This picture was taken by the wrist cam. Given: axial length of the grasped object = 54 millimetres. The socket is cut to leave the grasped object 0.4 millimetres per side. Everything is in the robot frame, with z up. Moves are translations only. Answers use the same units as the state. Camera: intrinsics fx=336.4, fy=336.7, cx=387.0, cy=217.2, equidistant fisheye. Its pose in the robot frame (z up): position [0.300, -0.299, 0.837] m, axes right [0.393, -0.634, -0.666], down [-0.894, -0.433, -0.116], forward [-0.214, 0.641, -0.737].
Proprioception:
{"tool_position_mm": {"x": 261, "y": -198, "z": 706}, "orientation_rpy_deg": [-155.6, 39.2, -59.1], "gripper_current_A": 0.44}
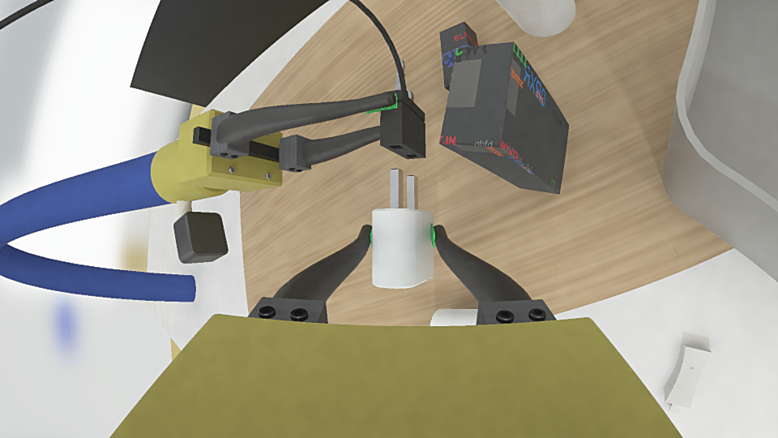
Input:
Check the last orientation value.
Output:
[-155.6, 39.2, -59.1]
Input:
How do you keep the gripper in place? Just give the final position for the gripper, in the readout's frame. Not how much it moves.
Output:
{"x": 261, "y": -198, "z": 706}
